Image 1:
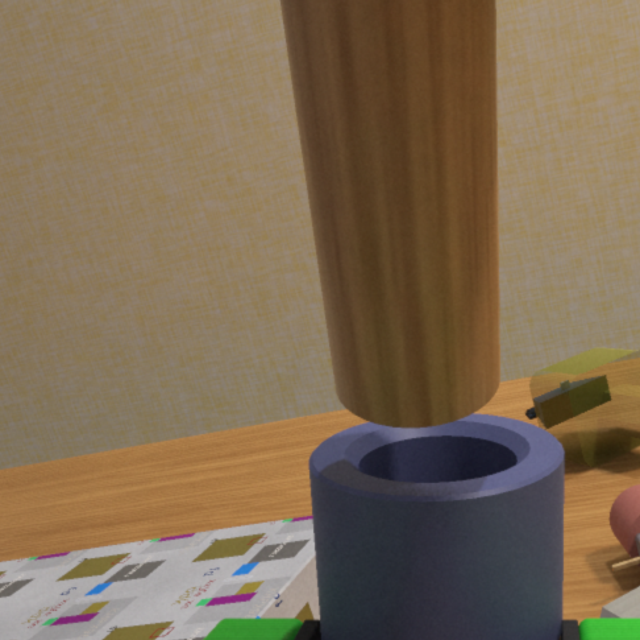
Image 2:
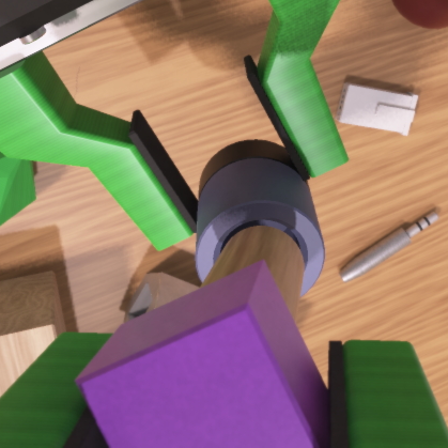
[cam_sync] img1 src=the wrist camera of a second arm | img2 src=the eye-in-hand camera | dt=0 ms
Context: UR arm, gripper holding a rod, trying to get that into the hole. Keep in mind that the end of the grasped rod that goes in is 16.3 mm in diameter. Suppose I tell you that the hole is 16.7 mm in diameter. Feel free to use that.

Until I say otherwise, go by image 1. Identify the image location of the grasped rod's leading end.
x=418, y=378
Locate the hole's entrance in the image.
x=438, y=448
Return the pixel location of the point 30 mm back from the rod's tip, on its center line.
x=394, y=66
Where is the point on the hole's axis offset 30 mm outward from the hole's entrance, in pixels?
x=429, y=154
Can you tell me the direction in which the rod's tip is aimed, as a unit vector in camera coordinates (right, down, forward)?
[-0.01, 0.83, 0.56]
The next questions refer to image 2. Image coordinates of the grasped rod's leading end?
x=261, y=267
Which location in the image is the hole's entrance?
x=260, y=258
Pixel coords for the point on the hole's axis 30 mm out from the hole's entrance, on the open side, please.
x=271, y=357
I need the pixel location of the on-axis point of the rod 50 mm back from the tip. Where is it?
x=218, y=386
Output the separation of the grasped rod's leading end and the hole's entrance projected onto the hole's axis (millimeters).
8.6 mm
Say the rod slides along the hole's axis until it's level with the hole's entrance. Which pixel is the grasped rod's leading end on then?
x=259, y=243
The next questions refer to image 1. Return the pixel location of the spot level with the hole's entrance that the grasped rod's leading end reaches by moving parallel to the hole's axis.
x=421, y=459
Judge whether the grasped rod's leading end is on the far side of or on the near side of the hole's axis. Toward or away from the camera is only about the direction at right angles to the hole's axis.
Near side
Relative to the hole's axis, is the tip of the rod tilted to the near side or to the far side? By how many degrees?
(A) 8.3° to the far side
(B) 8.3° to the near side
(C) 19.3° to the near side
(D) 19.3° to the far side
D
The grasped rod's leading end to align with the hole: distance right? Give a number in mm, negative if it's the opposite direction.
+1.8
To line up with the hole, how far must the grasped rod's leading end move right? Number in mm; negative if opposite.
+1.8
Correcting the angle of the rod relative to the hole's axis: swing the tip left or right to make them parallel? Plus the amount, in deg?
Left, 1.7°
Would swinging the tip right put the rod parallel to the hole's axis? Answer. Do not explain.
No
